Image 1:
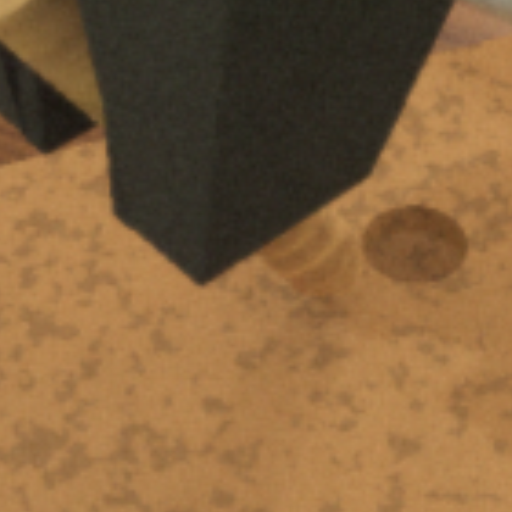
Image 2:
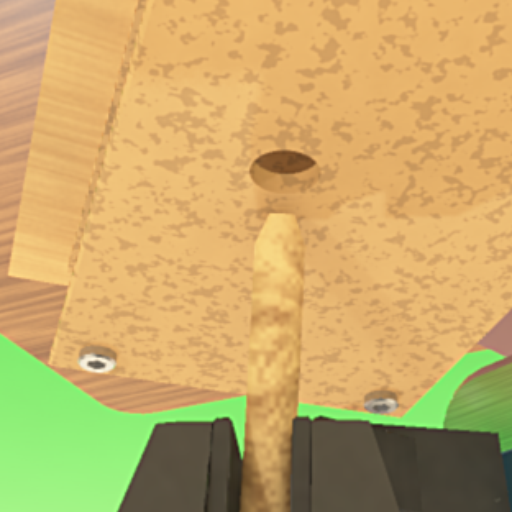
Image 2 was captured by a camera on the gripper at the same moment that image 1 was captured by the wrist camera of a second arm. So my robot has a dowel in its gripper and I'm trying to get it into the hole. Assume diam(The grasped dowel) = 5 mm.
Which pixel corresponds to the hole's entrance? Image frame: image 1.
(414, 243)

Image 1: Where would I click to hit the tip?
(342, 274)

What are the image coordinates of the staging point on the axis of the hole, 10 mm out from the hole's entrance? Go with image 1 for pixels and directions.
(423, 127)

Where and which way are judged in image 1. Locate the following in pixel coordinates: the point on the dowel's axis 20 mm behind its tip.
(190, 138)

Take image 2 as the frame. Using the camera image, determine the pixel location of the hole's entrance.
(285, 172)

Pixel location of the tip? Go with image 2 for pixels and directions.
(281, 214)

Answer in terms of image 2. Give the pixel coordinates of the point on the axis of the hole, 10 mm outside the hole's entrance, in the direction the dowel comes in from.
(282, 263)

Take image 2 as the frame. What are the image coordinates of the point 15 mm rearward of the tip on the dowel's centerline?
(273, 371)

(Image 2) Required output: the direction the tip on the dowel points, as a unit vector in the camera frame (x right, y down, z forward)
[0.05, -0.99, 0.15]

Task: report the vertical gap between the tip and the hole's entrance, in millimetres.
0.8

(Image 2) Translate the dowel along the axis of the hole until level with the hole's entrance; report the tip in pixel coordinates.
(282, 207)

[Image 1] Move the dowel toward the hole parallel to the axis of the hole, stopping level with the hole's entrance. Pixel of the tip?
(342, 283)

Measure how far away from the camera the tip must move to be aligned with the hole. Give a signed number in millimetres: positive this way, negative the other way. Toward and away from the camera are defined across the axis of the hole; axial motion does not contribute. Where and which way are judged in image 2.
-5.6

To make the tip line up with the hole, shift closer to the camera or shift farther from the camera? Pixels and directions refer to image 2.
Closer

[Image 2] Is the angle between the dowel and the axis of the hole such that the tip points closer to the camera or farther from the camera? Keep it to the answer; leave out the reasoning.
Closer

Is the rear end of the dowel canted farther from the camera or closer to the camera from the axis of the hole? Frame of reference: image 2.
Farther

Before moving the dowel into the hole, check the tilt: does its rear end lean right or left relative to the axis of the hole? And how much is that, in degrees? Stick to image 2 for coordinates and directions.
1 deg left

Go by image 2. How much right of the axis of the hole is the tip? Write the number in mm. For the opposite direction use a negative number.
-0.2
